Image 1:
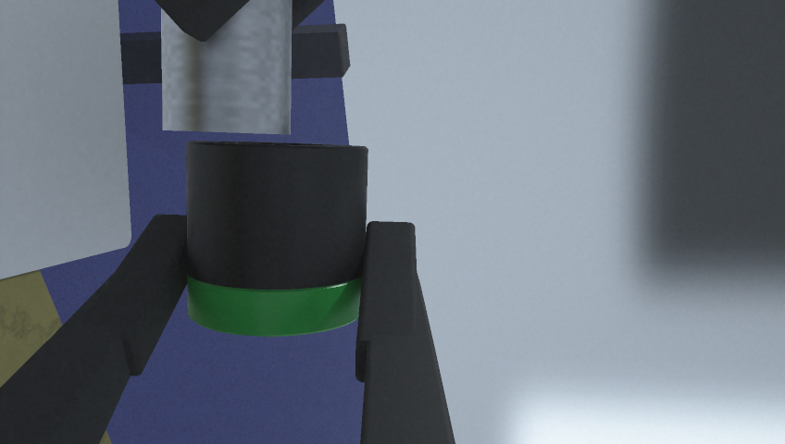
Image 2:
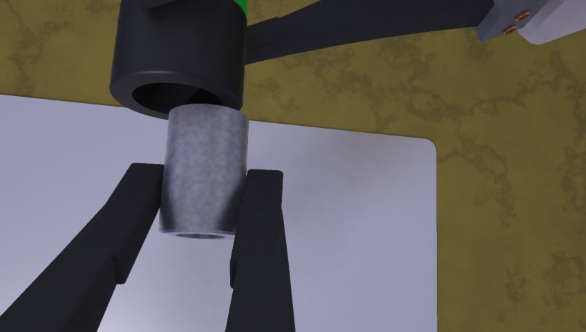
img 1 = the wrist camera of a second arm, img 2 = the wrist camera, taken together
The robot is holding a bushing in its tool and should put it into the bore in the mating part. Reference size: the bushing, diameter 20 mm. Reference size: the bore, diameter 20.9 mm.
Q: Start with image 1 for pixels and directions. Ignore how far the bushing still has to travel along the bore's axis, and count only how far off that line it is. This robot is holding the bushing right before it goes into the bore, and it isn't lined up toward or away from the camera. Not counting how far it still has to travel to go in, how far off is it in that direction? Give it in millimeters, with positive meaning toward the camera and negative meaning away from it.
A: +5 mm
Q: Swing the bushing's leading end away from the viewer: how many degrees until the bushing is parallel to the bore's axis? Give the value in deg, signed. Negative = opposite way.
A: 0
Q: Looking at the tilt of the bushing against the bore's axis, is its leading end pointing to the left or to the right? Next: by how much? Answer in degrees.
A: 0°
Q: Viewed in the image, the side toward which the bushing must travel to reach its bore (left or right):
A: Right
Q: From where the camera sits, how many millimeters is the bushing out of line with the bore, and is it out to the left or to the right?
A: 8 mm, to the left
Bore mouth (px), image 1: [279, 143]
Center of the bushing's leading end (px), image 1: [228, 132]
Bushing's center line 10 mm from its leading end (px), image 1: [228, 69]
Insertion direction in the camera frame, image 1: [-0.03, 0.99, 0.13]
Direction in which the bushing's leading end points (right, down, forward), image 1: [-0.03, 0.99, 0.13]
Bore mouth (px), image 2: [178, 100]
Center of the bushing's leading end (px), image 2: [209, 118]
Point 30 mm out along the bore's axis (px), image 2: [166, 226]
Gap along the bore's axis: 2 mm
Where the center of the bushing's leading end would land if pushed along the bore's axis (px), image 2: [210, 112]
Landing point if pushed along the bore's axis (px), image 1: [228, 142]
